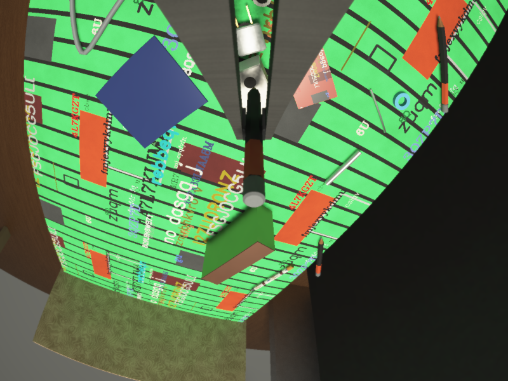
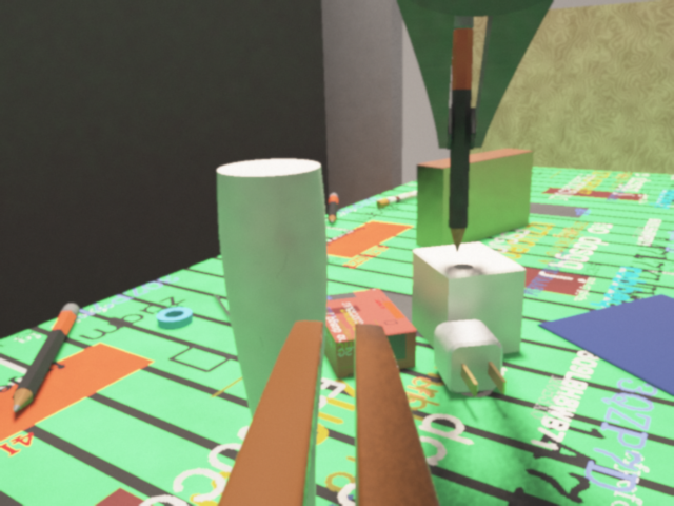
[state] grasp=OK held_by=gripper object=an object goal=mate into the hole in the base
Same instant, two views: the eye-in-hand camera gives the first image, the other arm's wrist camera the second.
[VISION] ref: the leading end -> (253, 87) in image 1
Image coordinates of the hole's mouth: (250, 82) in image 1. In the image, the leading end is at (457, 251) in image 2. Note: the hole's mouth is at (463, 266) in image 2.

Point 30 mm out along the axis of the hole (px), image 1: (249, 93)
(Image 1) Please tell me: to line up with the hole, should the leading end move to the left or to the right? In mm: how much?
Left, 3.3 mm
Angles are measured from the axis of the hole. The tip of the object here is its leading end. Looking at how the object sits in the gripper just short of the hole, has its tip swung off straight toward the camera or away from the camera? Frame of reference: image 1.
Its tip has swung 5.7° toward the camera.
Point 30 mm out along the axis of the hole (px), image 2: (465, 209)
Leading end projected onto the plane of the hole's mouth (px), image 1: (253, 85)
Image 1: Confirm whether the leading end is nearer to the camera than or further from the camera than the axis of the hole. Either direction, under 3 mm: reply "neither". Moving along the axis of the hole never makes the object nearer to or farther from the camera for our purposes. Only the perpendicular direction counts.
neither
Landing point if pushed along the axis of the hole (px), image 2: (456, 264)
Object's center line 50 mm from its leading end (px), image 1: (253, 117)
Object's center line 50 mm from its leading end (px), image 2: (459, 154)
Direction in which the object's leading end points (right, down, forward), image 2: [0.02, 0.98, 0.20]
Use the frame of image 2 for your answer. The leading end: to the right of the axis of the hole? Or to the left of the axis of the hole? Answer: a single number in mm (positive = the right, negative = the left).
-3.4
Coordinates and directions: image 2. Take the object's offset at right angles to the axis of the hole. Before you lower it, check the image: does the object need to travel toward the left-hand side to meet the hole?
No
